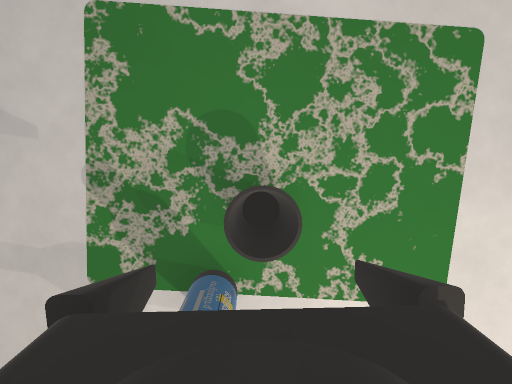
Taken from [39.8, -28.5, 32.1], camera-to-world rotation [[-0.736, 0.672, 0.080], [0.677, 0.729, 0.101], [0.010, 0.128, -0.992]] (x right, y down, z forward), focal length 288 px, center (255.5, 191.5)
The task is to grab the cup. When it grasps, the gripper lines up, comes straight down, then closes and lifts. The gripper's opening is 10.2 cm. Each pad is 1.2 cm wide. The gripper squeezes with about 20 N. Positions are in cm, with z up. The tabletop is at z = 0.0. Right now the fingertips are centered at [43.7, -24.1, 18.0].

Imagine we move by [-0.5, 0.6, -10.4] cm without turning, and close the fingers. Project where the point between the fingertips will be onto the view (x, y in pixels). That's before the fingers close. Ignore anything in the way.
[263, 225]

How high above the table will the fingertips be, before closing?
7.6 cm

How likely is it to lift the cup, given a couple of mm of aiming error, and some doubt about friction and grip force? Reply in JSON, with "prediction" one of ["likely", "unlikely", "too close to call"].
{"prediction": "unlikely"}

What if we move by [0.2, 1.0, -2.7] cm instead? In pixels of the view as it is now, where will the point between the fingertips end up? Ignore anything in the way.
[263, 268]

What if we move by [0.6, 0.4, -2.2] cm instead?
[252, 268]

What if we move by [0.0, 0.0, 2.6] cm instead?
[256, 297]

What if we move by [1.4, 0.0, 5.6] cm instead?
[225, 370]

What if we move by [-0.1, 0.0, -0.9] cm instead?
[257, 264]

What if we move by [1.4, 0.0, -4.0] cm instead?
[239, 261]

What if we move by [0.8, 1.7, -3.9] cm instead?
[263, 274]

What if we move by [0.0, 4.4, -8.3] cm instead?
[291, 268]
